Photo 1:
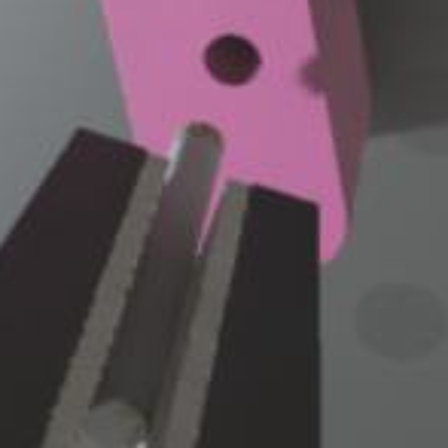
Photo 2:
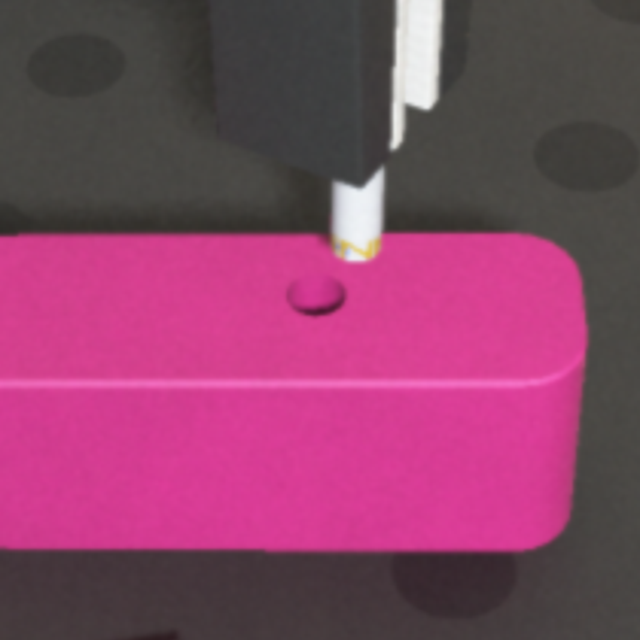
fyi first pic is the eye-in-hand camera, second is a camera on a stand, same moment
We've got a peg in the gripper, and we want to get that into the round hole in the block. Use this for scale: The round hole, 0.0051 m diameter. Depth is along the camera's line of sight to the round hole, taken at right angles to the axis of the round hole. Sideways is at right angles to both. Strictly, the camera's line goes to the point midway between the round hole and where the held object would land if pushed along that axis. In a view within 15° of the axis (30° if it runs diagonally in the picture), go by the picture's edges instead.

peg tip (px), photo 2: (355, 246)
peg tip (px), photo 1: (200, 141)
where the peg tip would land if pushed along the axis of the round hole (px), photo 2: (355, 310)
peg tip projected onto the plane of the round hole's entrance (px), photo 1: (218, 96)

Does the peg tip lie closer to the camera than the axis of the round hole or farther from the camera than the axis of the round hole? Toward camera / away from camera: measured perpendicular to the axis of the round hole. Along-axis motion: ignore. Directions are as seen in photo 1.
farther

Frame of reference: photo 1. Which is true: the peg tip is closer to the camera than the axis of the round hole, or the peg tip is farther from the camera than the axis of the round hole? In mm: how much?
farther, 3.8 mm
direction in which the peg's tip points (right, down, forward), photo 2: [0.03, 0.76, 0.65]

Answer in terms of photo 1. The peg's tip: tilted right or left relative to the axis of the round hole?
left

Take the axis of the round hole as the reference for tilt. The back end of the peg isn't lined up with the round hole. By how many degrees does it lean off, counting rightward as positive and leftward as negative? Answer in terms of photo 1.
+3°
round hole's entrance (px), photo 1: (232, 60)
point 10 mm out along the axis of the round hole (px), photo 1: (207, 120)
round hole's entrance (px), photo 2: (316, 294)
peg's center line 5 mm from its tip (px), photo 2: (357, 200)
